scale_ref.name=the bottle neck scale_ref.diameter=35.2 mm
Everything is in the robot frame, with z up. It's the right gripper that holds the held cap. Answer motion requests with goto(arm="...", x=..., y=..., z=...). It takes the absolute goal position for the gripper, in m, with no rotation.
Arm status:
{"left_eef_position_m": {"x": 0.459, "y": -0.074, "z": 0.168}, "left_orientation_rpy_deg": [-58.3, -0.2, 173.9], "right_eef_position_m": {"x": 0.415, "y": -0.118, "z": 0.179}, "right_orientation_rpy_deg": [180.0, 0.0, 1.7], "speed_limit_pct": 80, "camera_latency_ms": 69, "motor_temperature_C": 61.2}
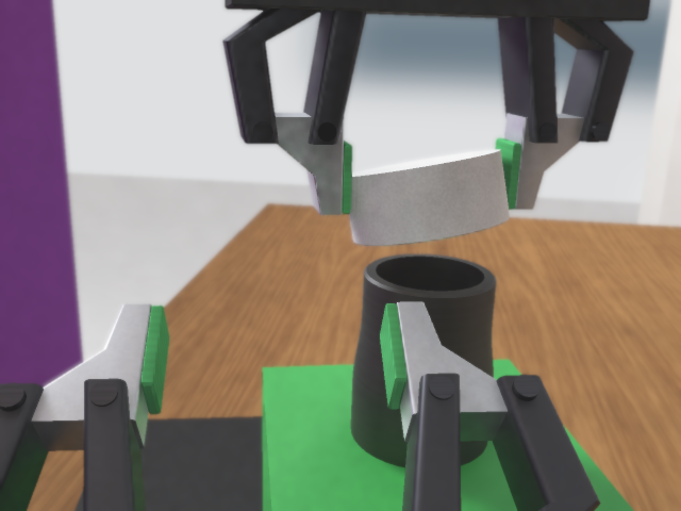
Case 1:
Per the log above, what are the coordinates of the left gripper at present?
{"x": 0.459, "y": -0.074, "z": 0.168}
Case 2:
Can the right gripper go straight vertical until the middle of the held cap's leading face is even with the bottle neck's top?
goto(arm="right", x=0.415, y=-0.118, z=0.167)
